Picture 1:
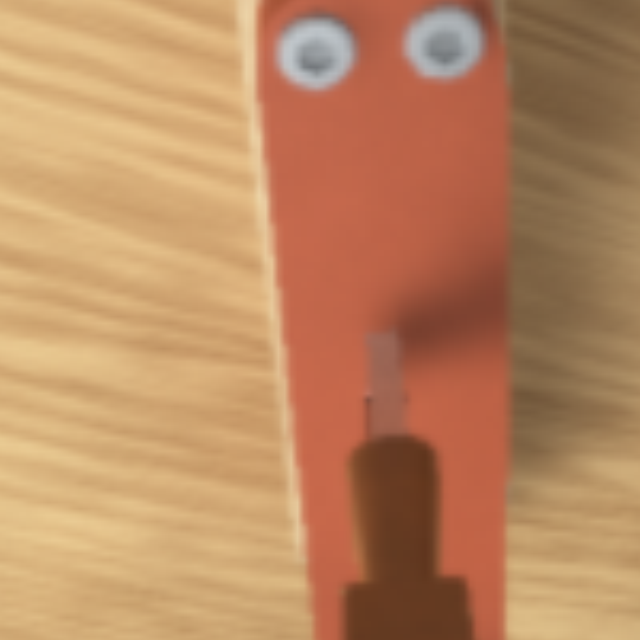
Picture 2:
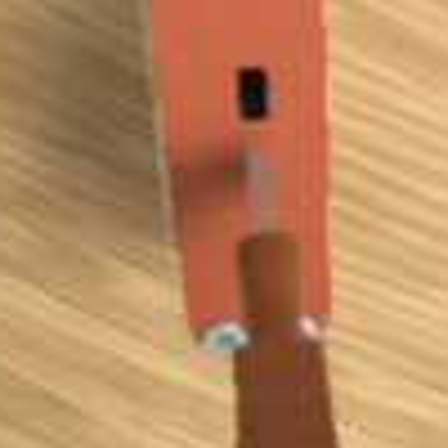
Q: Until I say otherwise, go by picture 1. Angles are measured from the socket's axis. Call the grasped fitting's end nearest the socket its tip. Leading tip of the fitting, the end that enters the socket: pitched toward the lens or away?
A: Away
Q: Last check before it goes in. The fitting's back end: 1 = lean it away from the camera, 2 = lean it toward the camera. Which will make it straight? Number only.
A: 1
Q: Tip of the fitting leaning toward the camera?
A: No
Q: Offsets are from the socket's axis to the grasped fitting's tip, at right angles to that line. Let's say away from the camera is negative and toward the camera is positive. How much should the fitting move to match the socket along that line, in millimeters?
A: -9 mm
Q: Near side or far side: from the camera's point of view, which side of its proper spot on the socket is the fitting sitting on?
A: Near side
